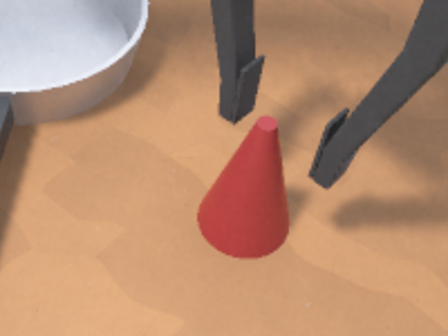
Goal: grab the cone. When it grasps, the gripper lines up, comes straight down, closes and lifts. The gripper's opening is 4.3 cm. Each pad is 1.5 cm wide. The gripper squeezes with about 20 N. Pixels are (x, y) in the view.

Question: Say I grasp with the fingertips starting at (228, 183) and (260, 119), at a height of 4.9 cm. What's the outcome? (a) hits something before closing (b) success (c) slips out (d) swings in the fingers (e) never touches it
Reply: b
